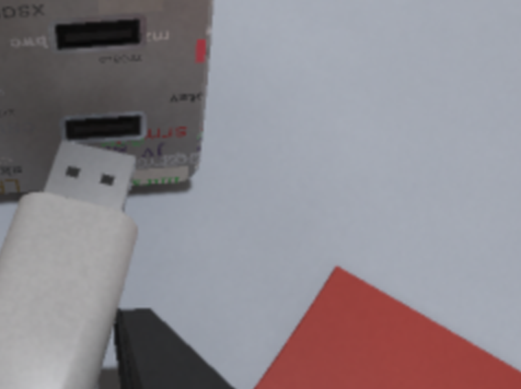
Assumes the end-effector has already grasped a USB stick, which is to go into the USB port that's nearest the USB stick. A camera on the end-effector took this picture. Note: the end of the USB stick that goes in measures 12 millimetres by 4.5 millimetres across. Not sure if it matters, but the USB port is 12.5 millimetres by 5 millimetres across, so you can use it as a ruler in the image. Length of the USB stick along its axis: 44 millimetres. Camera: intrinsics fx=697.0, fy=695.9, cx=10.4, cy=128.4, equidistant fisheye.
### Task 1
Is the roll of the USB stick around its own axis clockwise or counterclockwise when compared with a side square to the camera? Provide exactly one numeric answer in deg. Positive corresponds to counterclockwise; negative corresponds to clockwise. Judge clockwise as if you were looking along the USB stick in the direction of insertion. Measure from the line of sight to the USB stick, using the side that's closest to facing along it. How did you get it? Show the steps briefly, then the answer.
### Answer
Across its tip, its midline runs from (61, 147) to (135, 164)
Square to the camera, that would run from (61, 144) to (134, 167)
So it's rolled about 7° counterclockwise
Final answer: 7
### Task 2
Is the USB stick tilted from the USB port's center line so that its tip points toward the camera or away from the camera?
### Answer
toward
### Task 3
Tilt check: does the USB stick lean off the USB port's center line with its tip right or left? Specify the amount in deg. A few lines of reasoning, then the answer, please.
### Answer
Tip at (98, 156)
30 mm back along its center line: (43, 327)
If it were straight, that would be at (108, 329)
The difference has a component of 65.2 px left
At about 7.63 px/mm, that's 65.2 / 7.63 = 8.5 mm
Its rear end leans asin(8.5 / 30) = 16° that way, so its tip points right
Final answer: 16° right
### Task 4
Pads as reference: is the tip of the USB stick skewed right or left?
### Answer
right
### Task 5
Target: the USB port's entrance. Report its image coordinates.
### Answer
(103, 127)
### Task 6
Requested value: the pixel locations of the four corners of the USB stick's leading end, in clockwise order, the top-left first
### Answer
(61, 138), (137, 155), (134, 173), (60, 156)
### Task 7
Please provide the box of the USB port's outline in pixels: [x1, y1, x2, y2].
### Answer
[64, 114, 141, 140]
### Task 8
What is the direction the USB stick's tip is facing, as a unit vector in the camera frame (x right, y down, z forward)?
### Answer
[0.31, -0.73, 0.60]
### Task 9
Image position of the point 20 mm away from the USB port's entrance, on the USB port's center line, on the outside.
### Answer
(111, 228)
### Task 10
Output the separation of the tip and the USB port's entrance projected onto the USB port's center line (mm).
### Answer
6.9
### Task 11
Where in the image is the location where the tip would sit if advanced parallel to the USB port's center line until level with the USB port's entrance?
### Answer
(96, 124)
